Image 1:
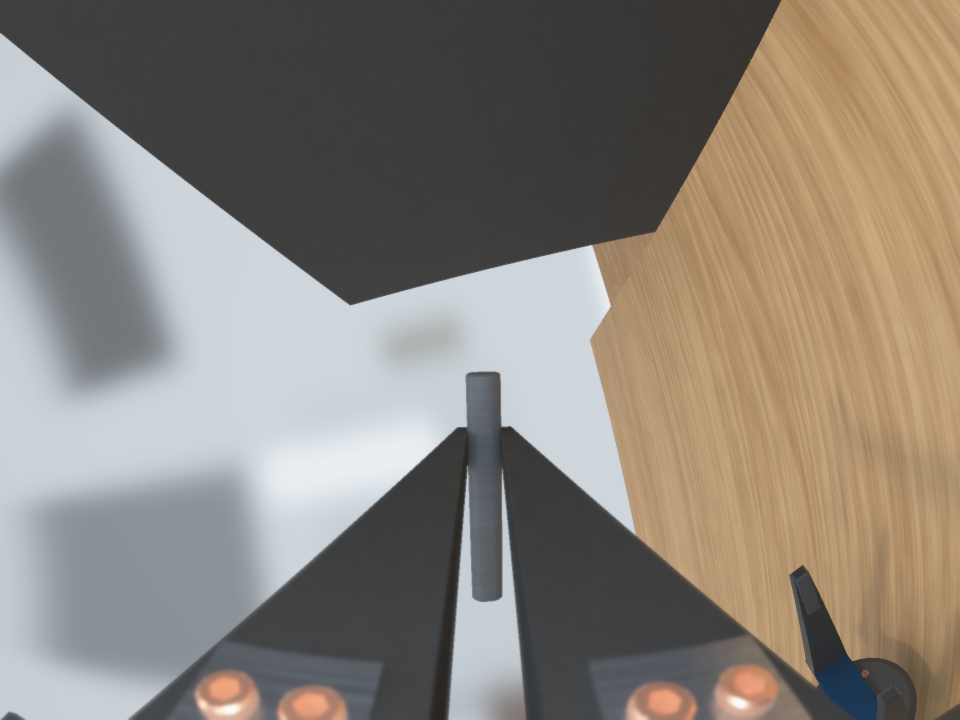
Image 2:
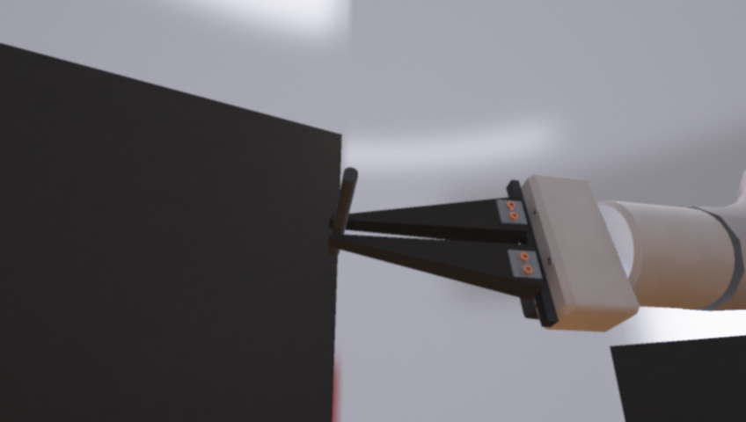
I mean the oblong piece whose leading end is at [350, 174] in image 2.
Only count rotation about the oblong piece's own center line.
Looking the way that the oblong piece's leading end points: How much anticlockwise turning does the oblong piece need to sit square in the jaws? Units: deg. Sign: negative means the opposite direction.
-5.4
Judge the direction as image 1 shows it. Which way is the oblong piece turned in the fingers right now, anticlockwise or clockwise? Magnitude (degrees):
5.4° anticlockwise
